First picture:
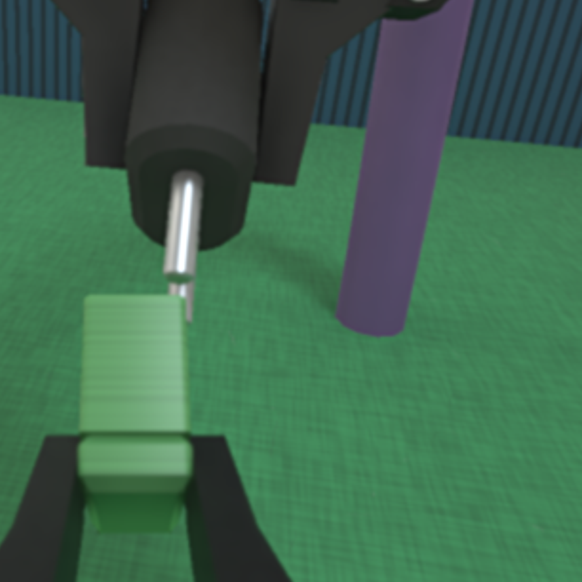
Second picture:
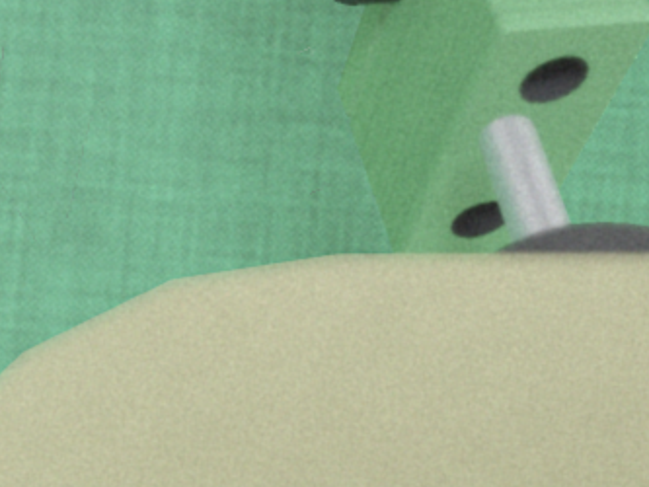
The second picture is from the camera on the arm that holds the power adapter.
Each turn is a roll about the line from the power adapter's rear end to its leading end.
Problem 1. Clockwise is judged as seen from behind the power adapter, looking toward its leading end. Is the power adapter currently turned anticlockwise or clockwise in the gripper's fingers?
Clockwise
